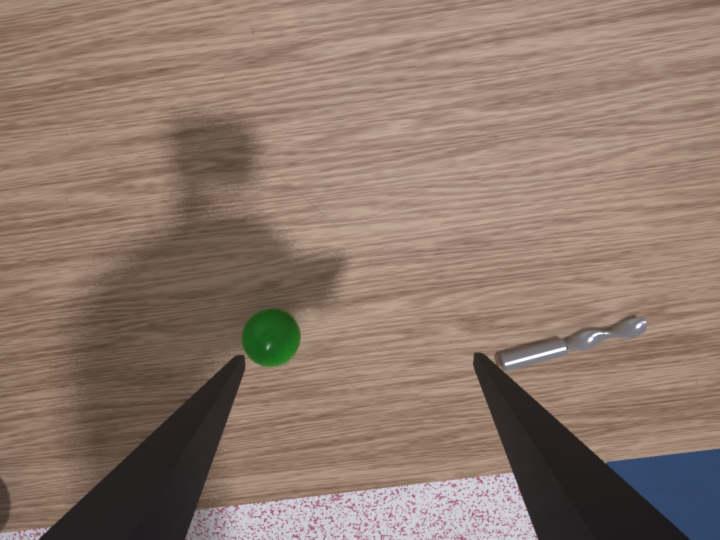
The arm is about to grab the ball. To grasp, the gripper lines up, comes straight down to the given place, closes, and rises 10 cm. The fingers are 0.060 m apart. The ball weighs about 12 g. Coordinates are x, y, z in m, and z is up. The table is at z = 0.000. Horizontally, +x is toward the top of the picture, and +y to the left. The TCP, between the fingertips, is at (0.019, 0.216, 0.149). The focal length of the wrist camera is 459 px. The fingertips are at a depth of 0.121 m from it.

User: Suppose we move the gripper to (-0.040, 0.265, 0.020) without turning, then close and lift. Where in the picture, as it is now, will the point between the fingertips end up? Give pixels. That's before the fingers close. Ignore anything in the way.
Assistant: (271, 337)

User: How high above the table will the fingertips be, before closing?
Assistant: 0.020 m

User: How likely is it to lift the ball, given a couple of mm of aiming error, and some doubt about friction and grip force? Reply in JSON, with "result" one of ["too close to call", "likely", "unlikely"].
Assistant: {"result": "likely"}
